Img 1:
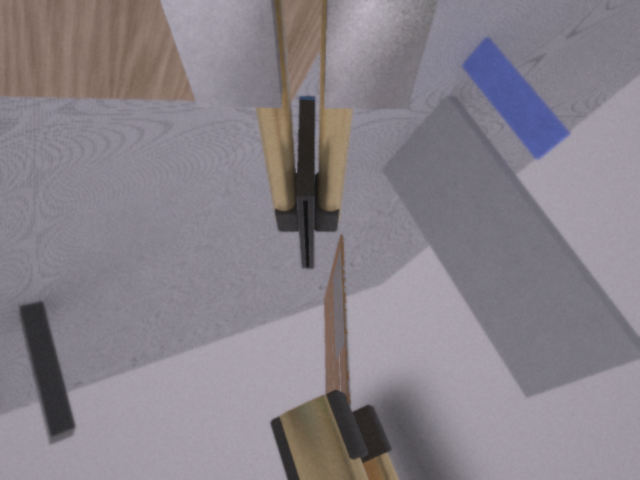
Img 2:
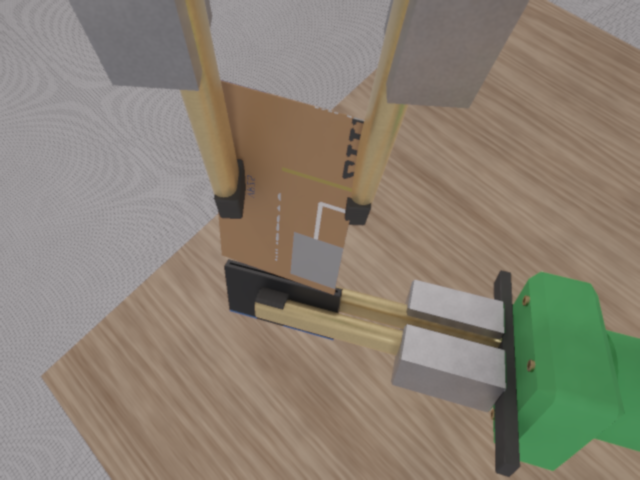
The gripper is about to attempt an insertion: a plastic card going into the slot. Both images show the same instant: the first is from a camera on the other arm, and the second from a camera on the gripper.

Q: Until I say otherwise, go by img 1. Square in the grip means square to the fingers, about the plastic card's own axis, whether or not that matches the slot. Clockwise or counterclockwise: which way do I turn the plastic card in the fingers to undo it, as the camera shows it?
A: counterclockwise
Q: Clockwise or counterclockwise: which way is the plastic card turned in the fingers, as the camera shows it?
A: clockwise
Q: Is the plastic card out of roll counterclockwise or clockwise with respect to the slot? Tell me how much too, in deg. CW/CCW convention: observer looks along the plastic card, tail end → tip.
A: Clockwise, 4°
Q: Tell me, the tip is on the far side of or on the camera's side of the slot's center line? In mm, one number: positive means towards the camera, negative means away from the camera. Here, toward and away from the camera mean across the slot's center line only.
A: 0.1
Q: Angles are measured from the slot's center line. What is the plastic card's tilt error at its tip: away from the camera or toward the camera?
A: The tip is off by 2° away from the camera.
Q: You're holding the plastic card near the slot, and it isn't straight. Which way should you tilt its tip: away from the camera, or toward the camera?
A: toward
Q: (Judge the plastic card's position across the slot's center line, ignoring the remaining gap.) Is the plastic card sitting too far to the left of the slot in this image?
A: No
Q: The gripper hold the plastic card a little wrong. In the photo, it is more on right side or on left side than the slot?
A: Right side
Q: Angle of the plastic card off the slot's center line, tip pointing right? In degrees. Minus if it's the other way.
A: -1
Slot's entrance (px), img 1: [306, 239]
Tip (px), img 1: [332, 271]
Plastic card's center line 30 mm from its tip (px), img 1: [334, 364]
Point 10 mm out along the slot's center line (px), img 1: [306, 266]
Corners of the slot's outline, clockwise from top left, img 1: [303, 201], [307, 201], [309, 266], [306, 266]
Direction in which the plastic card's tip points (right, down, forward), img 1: [-0.01, -0.89, 0.46]
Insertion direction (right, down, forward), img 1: [0.00, -0.90, 0.43]
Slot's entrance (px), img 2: [282, 277]
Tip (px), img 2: [276, 274]
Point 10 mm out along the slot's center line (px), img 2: [282, 263]
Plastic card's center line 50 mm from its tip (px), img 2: [281, 188]
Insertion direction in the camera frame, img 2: [-0.07, 0.72, 0.69]
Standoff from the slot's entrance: 11.7 mm
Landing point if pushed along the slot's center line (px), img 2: [276, 290]
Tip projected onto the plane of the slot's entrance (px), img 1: [331, 239]
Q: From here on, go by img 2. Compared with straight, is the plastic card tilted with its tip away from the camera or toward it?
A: It's tilted with its tip away from the camera.
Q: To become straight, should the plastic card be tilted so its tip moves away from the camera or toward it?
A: It should be tilted so its tip moves toward the camera.
